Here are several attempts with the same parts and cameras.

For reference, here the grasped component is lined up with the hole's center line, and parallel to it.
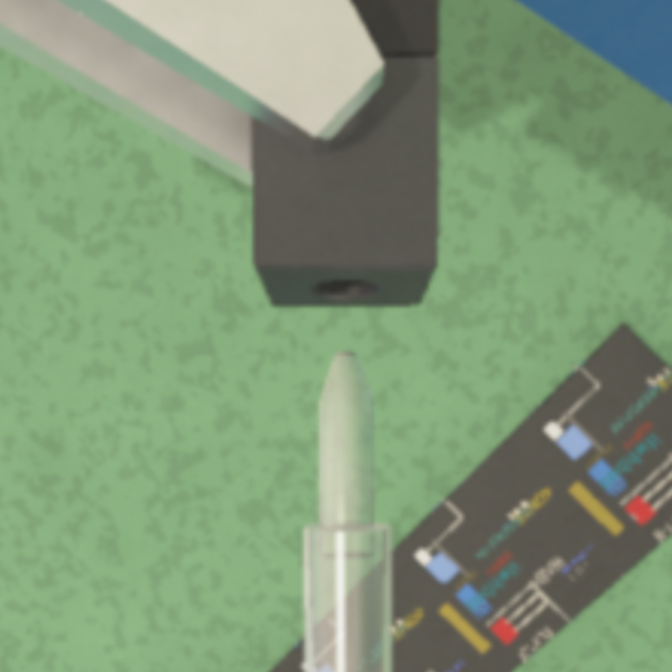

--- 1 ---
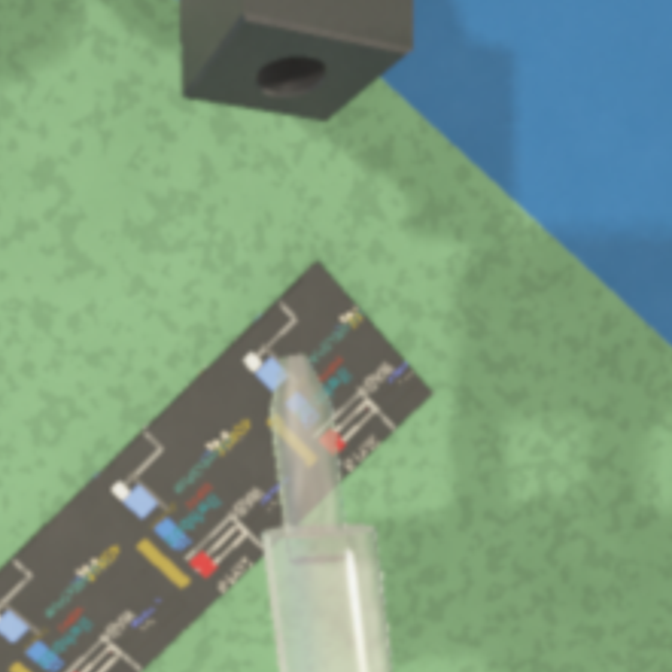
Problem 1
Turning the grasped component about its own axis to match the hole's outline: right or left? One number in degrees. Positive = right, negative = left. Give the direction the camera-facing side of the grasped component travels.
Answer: -1
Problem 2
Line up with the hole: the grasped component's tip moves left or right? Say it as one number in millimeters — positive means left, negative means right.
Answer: 0.1
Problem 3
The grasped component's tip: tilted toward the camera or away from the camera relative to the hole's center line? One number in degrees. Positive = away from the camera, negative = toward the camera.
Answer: -2

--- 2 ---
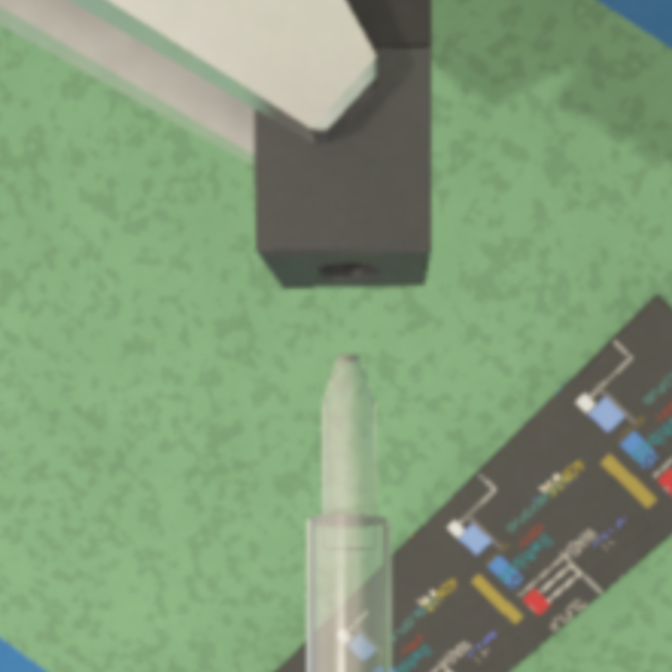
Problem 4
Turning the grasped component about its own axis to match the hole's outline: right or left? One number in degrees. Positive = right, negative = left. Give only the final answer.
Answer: -3
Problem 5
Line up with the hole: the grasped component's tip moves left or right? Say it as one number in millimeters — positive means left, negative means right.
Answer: 0.0
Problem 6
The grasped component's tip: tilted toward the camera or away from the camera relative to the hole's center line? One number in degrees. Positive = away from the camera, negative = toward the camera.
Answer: 8

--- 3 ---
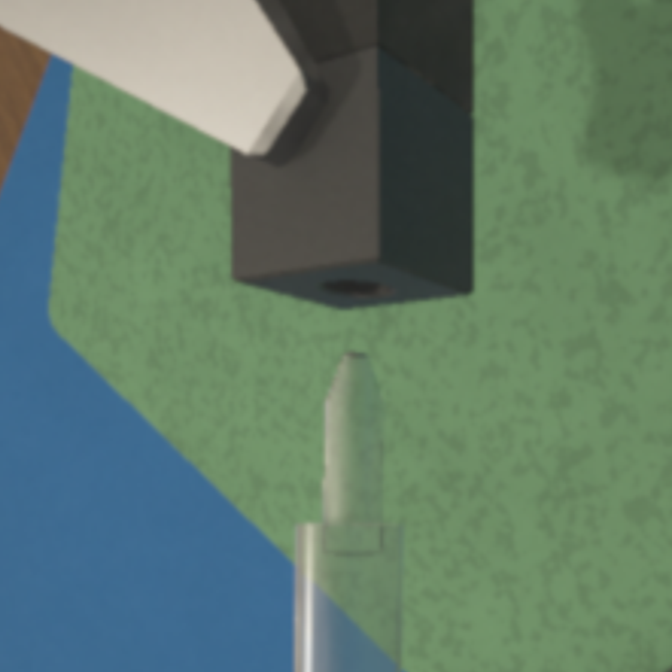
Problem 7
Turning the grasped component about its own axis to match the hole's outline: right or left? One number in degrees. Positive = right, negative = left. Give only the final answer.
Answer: -11
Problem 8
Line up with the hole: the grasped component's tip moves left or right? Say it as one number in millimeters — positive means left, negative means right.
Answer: -0.1
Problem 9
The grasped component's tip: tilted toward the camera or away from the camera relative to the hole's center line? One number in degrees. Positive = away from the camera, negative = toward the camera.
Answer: 2

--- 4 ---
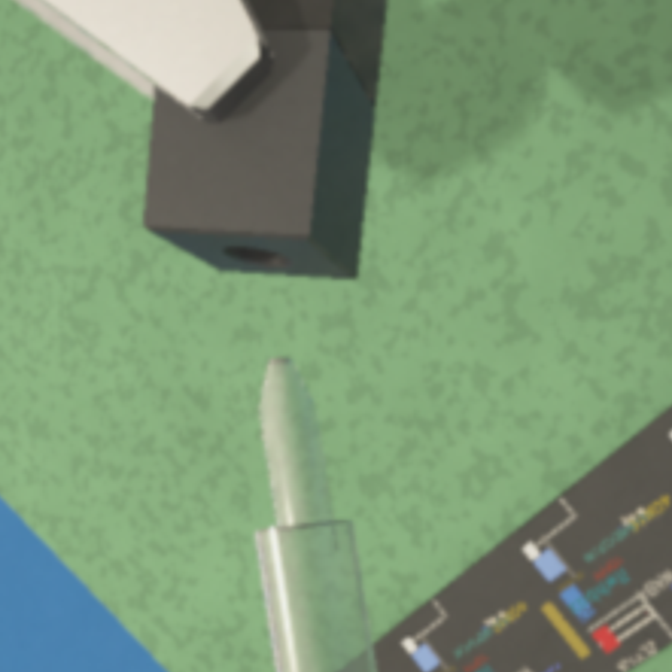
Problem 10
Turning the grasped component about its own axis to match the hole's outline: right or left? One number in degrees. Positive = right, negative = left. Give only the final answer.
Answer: 0
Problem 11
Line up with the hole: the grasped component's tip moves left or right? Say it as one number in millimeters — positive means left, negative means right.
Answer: 3.4
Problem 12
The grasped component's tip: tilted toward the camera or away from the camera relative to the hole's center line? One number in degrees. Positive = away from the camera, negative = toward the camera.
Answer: 7
